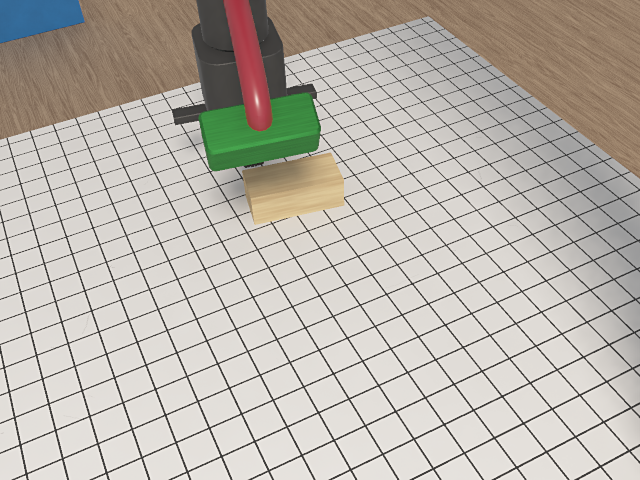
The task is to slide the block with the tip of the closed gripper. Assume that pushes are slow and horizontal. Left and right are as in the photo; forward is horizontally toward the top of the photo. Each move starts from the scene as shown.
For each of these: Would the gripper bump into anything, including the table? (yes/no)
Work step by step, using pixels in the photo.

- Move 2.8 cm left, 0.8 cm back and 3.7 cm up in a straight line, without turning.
Path of the gripper's tip: [253, 163] to [207, 130]
Height above the table: 1.6 cm to 5.3 cm
Nothing is in the way.
Answer: no

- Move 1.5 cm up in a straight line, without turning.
Path of the gripper's tip: [253, 163] to [250, 146]
Height above the table: 1.6 cm to 3.2 cm
Nothing is in the way.
Answer: no

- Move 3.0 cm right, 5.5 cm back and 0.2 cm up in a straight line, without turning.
Path of the gripper's tip: [253, 163] to [290, 209]
Height above the table: 1.6 cm to 1.8 cm
After 1.2 cm, a finger hits the block at [255, 167].
Answer: yes

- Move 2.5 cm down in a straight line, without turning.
Path of the gripper's tip: [253, 163] to [256, 188]
Height above the table: 1.6 cm to -0.8 cm
After 1.7 cm, a finger hits the table at [253, 184].
Answer: yes

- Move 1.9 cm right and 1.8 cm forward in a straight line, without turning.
Path of the gripper's tip: [253, 163] to [278, 147]
Height above the table: 1.6 cm to 1.6 cm
Nothing is in the way.
Answer: no
